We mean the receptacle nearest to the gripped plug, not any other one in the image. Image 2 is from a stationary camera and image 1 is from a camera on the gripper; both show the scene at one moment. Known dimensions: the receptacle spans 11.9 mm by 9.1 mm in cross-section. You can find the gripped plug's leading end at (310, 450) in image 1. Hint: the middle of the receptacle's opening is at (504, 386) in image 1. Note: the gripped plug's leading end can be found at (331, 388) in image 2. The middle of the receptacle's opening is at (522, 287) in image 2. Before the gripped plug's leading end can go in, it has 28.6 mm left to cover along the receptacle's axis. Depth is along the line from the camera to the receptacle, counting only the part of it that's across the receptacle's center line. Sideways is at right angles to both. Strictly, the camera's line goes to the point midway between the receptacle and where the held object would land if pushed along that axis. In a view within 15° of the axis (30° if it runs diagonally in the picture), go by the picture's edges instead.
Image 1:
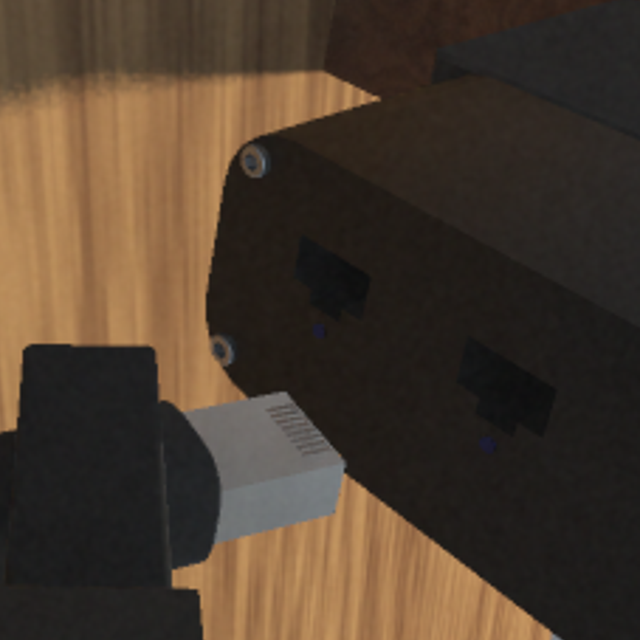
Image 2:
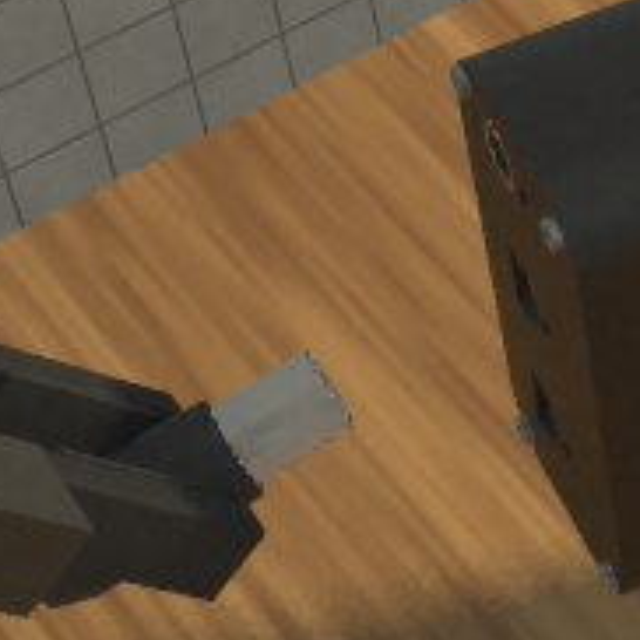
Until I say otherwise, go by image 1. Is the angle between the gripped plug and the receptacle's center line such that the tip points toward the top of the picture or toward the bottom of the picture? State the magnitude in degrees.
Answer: Down, 13°
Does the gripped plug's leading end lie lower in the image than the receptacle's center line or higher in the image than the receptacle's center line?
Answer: Higher
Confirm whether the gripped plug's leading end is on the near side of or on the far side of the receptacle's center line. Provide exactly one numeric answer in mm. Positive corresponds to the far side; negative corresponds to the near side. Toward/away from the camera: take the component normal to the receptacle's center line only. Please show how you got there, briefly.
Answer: Image 1: tip at (310, 450), receptacle at (504, 386)
Image 2: tip at (331, 388), receptacle at (522, 287)
Let g be the gap along the axis, d the offset away from image 1's camera, and s the offset downward in image 1
s ≈ -4.0 mm
In image 1 it looks 20.7 mm out along the axis: 0.65 g + 0.76 d + 0.02 s = 20.7
In image 2 it looks 28.8 mm out along the axis: 0.98 g - 0.02 d - 0.17 s = 28.8
Solving: g = 28.8 mm, d = 2.8 mm
Answer: 2.8
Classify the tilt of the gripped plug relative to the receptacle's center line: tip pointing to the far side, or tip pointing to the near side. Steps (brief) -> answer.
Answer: If it were straight, the gripped plug would be seen about 49° from end-on
It's seen about 59° from end-on
Its tail end leans 59 - 49 = 10° to the far side, so its tip points to the near side
Answer: Near side
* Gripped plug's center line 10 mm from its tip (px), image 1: (229, 468)
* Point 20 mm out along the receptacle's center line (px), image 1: (399, 447)
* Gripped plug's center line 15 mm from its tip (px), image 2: (234, 446)
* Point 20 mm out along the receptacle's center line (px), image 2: (385, 340)
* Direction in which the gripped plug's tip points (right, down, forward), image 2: [0.84, -0.52, 0.13]
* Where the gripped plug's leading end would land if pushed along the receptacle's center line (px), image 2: (526, 311)
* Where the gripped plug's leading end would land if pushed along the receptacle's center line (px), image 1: (468, 364)
